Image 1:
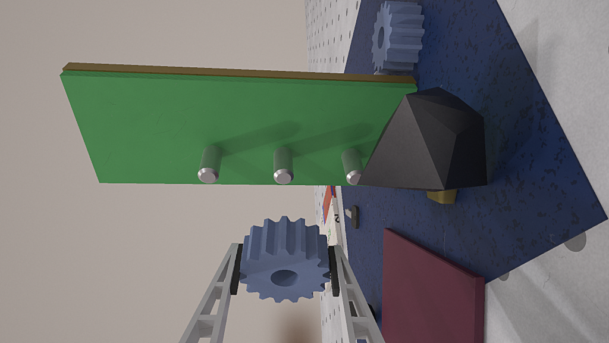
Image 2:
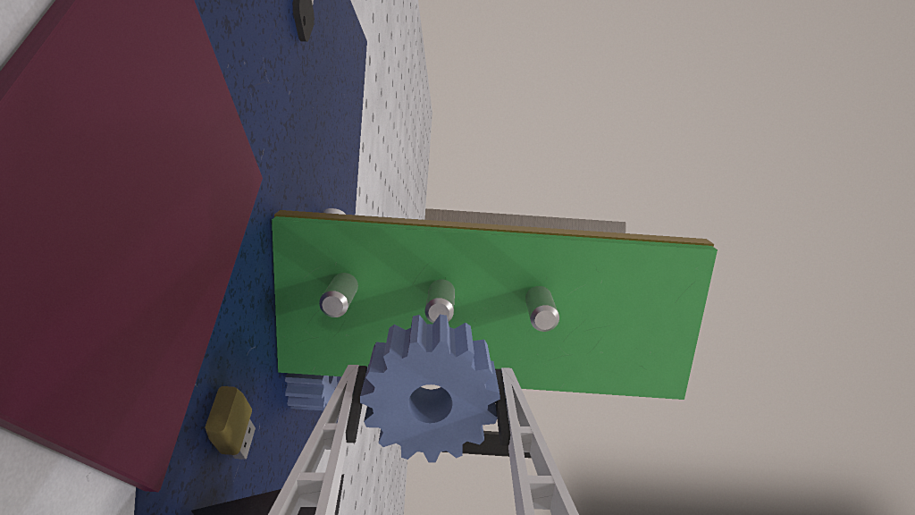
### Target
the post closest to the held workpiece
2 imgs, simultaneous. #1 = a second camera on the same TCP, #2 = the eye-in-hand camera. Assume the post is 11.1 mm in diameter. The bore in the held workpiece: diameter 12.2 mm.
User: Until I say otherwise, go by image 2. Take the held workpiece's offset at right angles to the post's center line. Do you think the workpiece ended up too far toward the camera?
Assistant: Yes

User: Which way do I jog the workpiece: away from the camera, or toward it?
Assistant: away

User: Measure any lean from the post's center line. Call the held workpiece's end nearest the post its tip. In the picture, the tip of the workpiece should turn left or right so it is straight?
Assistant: right
